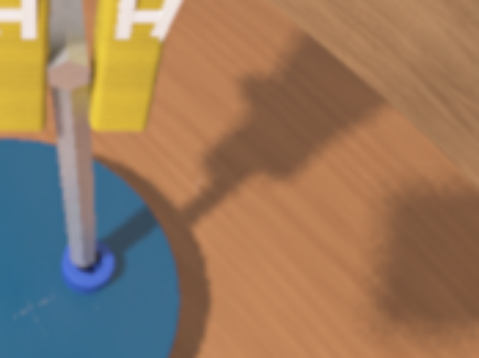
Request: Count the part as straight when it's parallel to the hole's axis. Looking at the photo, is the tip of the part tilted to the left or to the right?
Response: To the right.
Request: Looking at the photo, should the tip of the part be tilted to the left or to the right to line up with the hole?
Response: To the left.
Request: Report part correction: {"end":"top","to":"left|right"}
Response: {"end":"top","to":"right"}
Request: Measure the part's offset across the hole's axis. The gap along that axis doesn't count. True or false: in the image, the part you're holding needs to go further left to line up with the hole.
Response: False
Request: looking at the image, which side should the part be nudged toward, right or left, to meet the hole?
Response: right
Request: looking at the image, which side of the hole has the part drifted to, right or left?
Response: left
